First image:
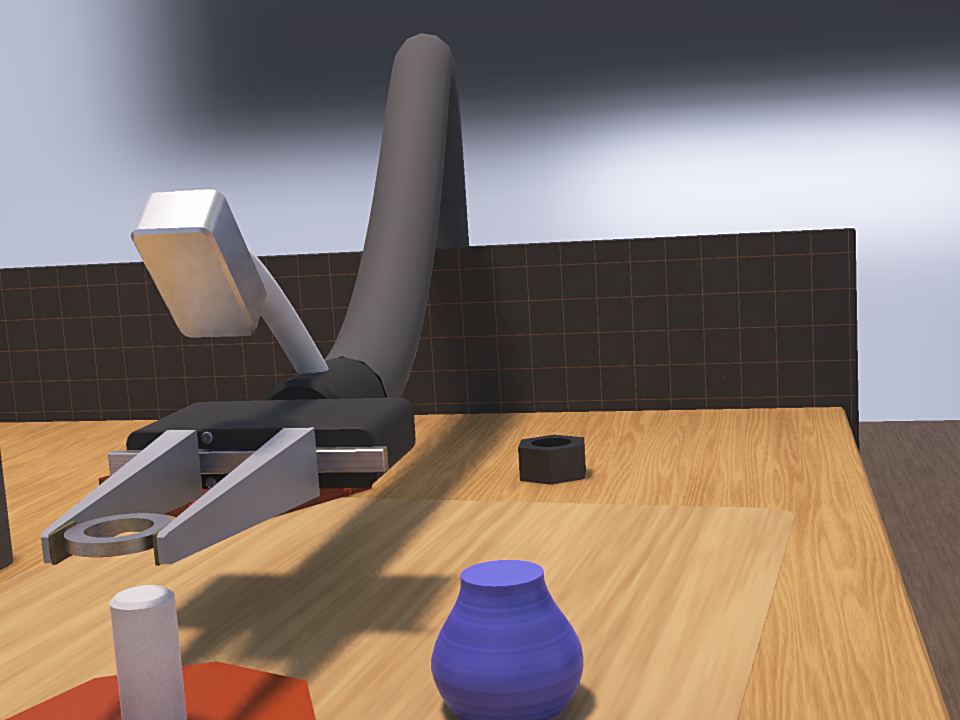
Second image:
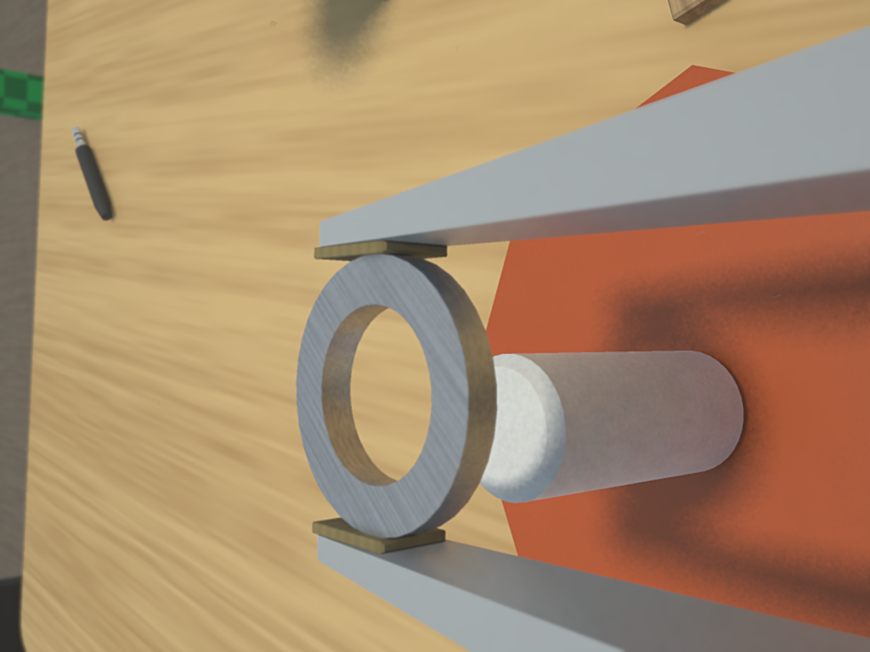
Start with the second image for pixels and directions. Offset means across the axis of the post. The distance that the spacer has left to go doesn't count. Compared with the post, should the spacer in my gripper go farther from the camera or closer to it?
It should go farther from the camera.
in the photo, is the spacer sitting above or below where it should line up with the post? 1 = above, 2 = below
1
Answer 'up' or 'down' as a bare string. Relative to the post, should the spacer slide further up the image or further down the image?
down
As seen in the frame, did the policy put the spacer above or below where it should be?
Above
